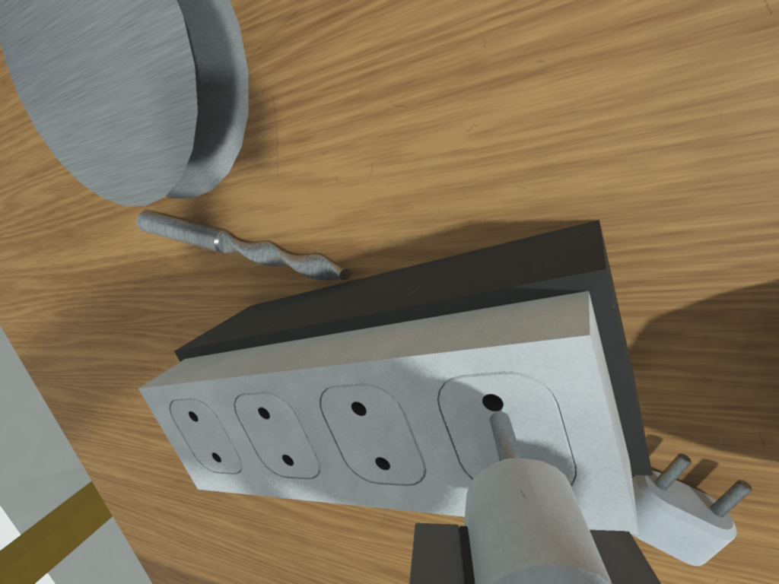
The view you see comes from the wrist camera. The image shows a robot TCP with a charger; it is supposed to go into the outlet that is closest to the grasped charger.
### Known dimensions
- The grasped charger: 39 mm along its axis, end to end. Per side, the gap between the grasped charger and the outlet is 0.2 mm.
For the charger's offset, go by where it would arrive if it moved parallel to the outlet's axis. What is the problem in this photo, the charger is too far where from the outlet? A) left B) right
A

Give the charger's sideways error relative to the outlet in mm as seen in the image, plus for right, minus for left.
-1 mm

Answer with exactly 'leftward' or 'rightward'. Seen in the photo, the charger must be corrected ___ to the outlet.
rightward

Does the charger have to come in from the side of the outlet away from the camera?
Yes

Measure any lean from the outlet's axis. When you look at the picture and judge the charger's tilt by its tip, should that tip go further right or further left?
The tip should go further right.

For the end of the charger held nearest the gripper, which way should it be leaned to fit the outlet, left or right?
left

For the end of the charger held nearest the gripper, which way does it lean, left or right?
right

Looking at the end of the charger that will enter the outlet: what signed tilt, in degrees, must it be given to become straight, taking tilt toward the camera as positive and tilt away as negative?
2°

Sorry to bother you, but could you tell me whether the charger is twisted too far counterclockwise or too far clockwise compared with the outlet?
Clockwise

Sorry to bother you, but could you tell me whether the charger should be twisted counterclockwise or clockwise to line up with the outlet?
Counterclockwise

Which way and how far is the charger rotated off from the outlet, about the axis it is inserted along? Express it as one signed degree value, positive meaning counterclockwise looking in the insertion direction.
-21°
